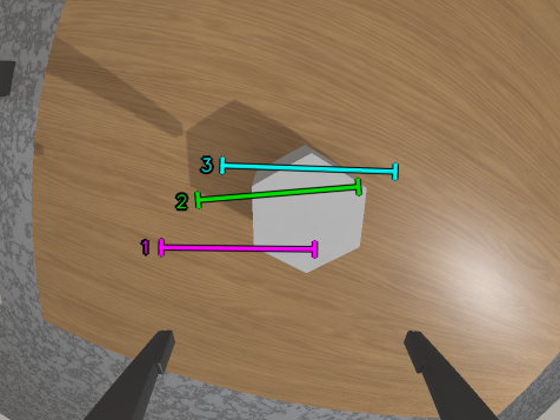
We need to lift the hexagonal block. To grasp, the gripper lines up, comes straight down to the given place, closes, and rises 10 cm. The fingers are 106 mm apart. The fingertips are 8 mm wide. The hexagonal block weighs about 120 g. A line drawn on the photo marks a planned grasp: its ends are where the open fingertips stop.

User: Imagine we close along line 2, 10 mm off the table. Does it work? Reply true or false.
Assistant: true
